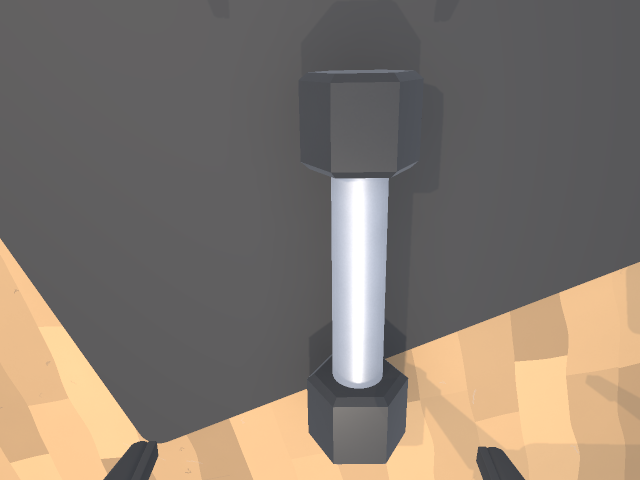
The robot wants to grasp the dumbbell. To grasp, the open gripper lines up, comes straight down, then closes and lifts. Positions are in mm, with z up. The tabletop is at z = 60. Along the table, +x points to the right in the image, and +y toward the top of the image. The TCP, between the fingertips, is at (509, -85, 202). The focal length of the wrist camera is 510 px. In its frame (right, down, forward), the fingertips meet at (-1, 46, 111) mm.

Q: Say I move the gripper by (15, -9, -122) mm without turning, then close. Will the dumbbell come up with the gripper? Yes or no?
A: Yes

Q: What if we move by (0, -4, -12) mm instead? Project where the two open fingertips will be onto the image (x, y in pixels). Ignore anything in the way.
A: (174, 425) and (461, 429)

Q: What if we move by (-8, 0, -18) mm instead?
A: (148, 394) and (423, 399)

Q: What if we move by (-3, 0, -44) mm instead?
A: (192, 341) and (424, 345)

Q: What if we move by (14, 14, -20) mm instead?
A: (234, 344) and (517, 348)

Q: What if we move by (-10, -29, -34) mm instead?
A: (170, 441) and (401, 445)

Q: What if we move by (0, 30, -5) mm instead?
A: (150, 313) and (484, 319)
